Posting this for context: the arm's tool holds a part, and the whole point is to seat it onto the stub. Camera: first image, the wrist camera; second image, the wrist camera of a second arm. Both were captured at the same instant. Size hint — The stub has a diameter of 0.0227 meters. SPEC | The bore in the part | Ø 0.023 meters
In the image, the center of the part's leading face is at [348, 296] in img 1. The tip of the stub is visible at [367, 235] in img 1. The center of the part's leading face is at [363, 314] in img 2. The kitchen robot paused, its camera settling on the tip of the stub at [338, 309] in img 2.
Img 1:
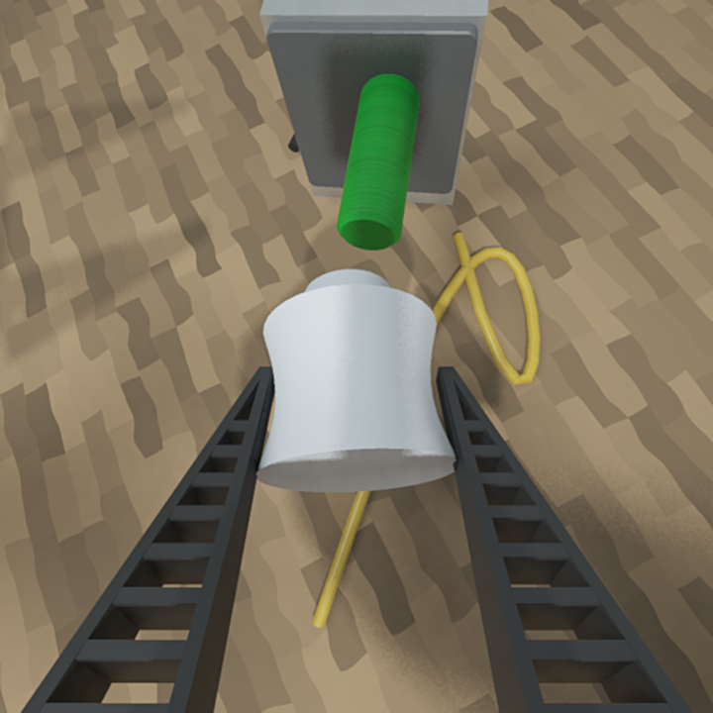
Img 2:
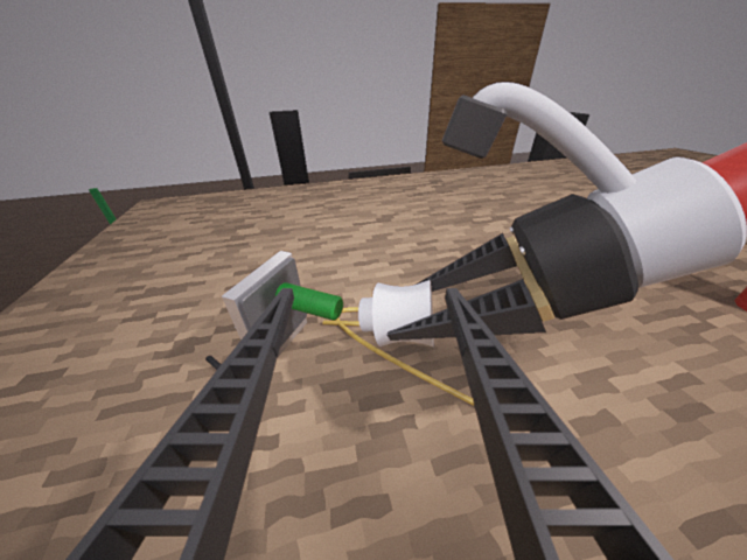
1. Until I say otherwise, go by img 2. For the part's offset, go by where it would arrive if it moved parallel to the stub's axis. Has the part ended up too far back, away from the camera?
No
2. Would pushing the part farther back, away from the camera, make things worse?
No
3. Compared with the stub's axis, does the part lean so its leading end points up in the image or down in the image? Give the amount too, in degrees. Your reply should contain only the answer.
16 degrees down
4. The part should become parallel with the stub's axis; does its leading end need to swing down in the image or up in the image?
Up
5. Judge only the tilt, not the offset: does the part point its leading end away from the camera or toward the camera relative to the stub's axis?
Toward
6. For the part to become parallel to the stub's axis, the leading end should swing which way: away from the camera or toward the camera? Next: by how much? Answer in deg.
2 degrees away
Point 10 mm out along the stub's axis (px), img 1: [363, 261]
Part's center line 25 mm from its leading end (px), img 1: [352, 367]
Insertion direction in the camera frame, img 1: [0.15, -0.95, 0.28]
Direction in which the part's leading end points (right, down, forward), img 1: [-0.05, -0.89, 0.45]
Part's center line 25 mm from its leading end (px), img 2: [392, 314]
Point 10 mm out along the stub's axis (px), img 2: [349, 311]
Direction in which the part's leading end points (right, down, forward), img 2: [-0.97, 0.05, 0.25]
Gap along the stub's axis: 25.0 mm
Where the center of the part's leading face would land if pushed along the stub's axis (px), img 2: [337, 307]
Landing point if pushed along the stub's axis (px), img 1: [359, 229]
